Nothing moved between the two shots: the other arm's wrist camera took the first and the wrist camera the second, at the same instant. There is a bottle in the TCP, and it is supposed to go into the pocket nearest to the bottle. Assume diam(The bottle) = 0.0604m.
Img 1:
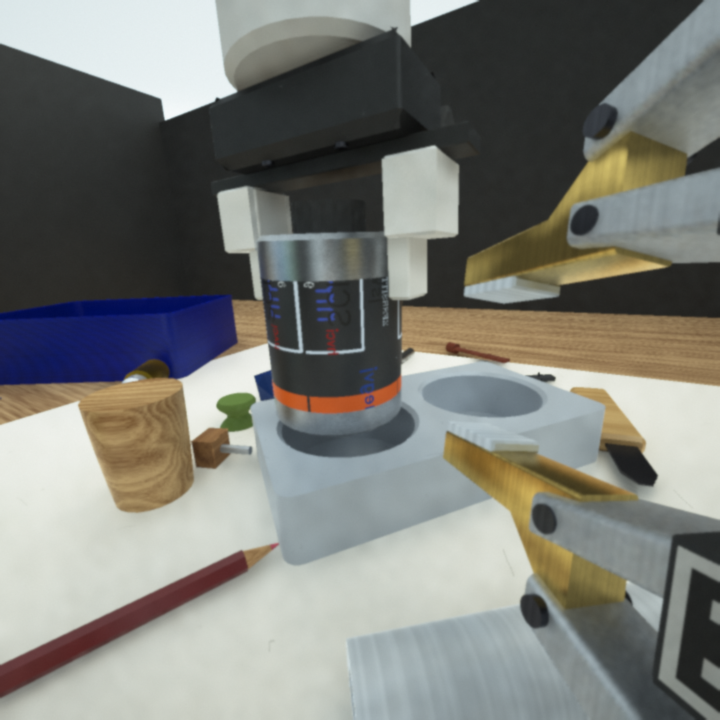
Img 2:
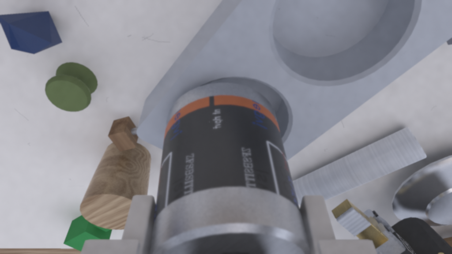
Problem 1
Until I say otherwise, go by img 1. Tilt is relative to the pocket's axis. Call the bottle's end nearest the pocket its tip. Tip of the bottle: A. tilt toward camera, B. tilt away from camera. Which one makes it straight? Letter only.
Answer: A

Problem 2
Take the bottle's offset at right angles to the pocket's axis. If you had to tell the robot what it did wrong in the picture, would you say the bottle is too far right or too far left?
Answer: I'd say it's too far left.

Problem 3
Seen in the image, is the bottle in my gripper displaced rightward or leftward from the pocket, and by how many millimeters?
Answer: Leftward, 4.0 mm

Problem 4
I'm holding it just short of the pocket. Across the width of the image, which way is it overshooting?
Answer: To the left.

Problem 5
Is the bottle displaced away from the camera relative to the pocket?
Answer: Yes

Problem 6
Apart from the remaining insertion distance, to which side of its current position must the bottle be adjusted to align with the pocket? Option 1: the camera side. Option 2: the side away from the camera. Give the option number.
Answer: 1
